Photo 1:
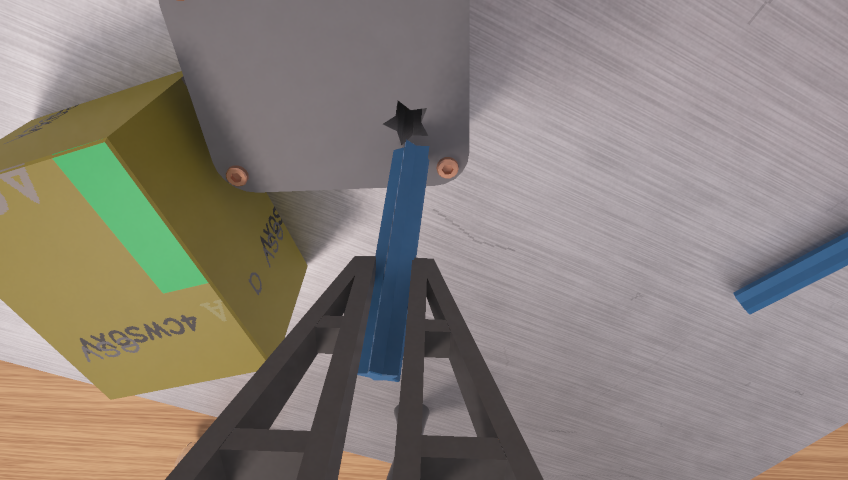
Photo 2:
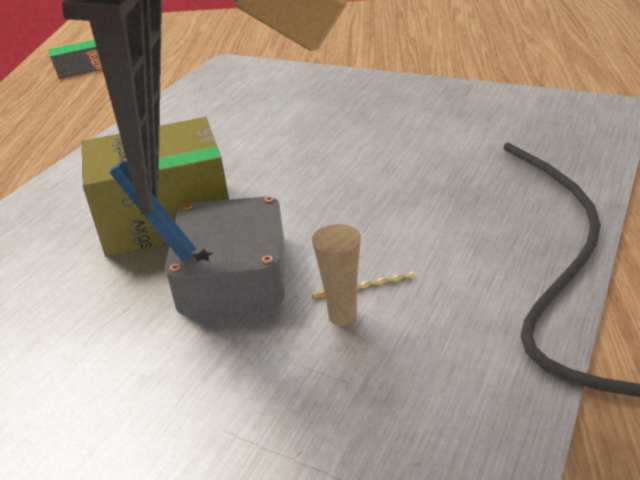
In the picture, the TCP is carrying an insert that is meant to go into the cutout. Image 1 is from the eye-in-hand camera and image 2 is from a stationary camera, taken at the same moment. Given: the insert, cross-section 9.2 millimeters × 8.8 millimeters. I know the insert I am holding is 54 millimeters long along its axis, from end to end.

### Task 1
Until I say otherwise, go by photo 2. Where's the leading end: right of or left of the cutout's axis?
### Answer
Left
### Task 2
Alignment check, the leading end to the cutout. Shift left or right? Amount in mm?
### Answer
Right, 6.4 mm
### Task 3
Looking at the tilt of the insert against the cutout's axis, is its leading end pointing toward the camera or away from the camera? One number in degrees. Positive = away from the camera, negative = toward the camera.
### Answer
-14.2
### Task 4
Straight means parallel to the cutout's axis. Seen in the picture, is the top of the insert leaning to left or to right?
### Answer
left
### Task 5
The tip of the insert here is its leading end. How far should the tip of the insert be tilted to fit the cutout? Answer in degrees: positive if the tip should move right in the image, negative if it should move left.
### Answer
-24.4°
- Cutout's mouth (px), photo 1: [407, 123]
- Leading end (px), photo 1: [413, 151]
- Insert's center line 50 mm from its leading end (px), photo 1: [382, 355]
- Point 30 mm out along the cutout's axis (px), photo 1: [400, 186]
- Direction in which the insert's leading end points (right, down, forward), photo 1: [0.11, -0.89, 0.44]
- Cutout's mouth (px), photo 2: [202, 255]
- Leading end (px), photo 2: [188, 254]
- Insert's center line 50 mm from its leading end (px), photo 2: [122, 173]
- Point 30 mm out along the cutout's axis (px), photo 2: [191, 203]
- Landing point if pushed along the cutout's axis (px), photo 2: [189, 258]
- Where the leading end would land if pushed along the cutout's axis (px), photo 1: [413, 147]
